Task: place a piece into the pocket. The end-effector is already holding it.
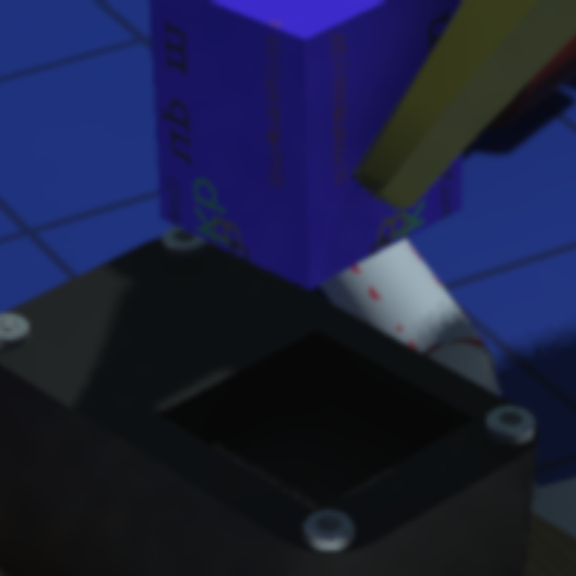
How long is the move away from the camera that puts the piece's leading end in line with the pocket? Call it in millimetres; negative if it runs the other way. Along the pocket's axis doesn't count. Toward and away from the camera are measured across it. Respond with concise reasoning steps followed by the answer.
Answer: Lower end at [310, 214], pocket at [316, 416]
Gap along the axis ≈ 35.2 mm
Pushed straight in, it lands at [302, 424]
Its miss has a component of 8.1 px towards the camera
Scale that way ≈ 3.95 px/mm
Offset = 8.1 / 3.95 = 2.1 mm
So: +2.1

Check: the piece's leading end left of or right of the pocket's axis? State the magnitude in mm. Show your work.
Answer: Lower end at [310, 214], pocket at [316, 416]
Gap along the axis ≈ 35.2 mm
Pushed straight in, it lands at [302, 424]
Its miss has a component of 13.3 px left
Scale that way ≈ 6.91 px/mm
Offset = 13.3 / 6.91 = 1.9 mm
So: 1.9 mm left

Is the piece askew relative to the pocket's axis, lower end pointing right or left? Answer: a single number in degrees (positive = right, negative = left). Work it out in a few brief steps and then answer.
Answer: Lower end at [310, 214]
30 mm back along its center line: [306, 12]
If it were straight, that would be at [316, 16]
The difference has a component of 10.9 px left
At about 7.63 px/mm, that's 10.9 / 7.63 = 1.4 mm
Its tail end leans asin(1.4 / 30) = 3° that way, so its lower end points right
So: +3
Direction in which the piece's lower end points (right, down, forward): [0.08, 0.79, 0.60]
